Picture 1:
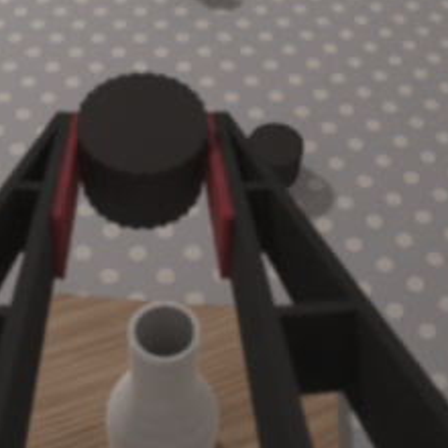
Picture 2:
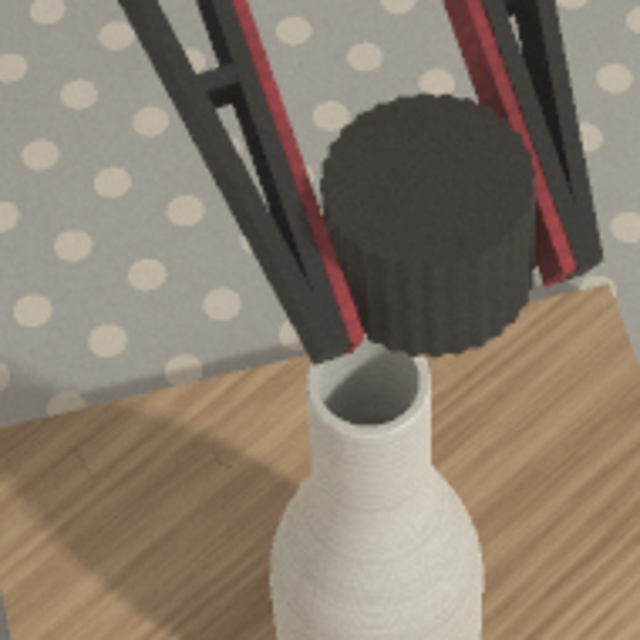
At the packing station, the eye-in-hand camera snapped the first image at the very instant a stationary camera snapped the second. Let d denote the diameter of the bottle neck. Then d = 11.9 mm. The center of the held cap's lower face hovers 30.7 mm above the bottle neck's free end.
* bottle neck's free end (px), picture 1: [164, 331]
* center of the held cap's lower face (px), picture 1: [142, 179]
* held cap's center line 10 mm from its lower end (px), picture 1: [142, 135]
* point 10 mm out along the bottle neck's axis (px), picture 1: [165, 302]
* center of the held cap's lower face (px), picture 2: [432, 271]
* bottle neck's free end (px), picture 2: [368, 381]
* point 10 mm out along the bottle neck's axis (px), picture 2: [366, 327]
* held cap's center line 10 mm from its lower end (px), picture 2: [428, 200]
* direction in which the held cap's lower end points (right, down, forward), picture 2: [0.01, 0.55, 0.83]
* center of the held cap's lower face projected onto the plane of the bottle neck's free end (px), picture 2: [432, 444]
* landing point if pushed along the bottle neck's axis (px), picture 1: [144, 287]
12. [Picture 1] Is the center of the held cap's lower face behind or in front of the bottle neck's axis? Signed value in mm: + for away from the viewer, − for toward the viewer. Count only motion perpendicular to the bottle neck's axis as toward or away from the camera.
8.5
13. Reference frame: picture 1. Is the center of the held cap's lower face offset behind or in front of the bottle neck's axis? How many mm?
behind, 8.5 mm
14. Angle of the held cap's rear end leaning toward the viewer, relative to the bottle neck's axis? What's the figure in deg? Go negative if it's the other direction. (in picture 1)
3
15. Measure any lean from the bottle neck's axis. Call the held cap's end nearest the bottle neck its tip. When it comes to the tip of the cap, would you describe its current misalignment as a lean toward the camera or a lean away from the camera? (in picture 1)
Away
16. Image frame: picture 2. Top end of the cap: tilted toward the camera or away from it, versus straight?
Away
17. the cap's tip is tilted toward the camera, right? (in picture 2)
yes
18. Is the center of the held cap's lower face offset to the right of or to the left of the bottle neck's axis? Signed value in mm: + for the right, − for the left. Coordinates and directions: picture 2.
5.9
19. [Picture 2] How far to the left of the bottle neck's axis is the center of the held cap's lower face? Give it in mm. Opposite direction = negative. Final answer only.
-5.9
